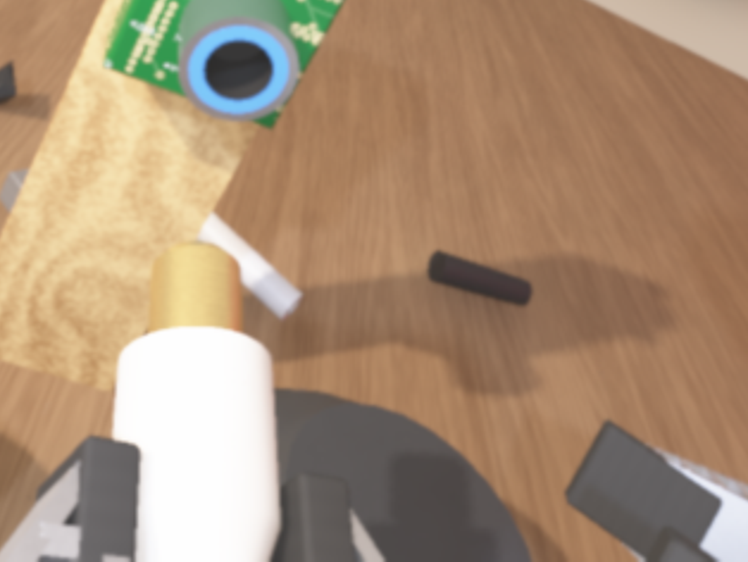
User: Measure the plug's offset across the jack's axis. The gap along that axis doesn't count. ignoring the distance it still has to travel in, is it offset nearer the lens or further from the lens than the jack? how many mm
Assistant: further from the lens, 2.0 mm
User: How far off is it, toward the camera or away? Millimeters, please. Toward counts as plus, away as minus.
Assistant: -2.0 mm
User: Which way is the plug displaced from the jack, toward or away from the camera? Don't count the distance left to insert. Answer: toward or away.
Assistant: away
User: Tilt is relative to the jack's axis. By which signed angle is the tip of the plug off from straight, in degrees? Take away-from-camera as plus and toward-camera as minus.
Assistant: -17°
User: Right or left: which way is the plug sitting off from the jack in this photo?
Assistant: left
